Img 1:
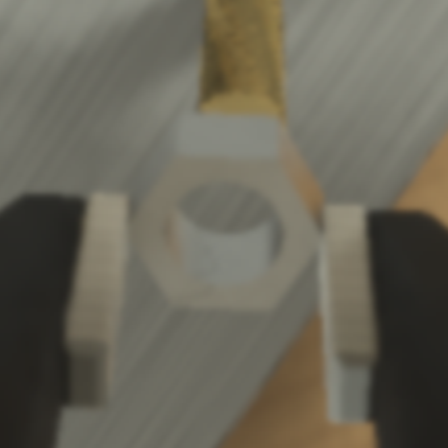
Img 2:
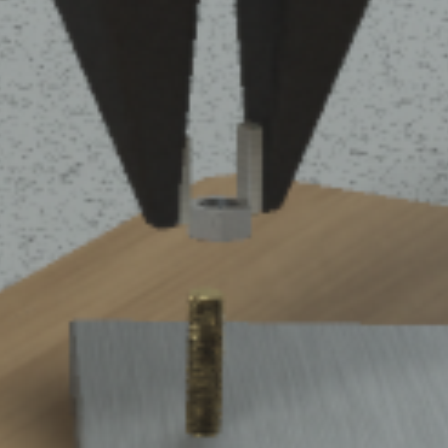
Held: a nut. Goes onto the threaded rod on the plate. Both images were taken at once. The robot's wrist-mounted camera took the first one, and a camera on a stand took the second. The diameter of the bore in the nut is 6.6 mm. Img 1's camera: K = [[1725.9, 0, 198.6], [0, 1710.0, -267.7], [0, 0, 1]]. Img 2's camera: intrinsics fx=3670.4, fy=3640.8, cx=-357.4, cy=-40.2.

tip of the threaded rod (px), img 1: (240, 135)
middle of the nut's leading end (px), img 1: (227, 185)
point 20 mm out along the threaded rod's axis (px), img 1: (236, 305)
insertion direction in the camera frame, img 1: [0.03, -0.23, 0.97]
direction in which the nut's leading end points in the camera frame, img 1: [0.05, -0.27, 0.96]
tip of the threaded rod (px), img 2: (206, 293)
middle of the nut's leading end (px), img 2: (218, 234)
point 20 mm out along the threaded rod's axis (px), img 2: (209, 174)
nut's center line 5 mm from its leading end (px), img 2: (218, 204)
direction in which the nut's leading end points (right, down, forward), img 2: [0.02, 0.98, 0.18]
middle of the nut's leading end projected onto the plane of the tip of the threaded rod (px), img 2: (216, 295)
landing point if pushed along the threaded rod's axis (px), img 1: (230, 108)
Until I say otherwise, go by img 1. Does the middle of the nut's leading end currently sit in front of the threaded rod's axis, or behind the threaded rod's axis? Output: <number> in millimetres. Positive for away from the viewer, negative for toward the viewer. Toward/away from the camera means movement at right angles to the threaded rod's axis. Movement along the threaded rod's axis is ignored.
-2
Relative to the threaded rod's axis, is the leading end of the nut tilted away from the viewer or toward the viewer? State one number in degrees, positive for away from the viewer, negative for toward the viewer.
-3
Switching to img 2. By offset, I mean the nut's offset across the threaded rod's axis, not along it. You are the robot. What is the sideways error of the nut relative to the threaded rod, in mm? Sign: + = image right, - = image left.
+2 mm
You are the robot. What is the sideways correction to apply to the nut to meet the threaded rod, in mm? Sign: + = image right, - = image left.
-2 mm
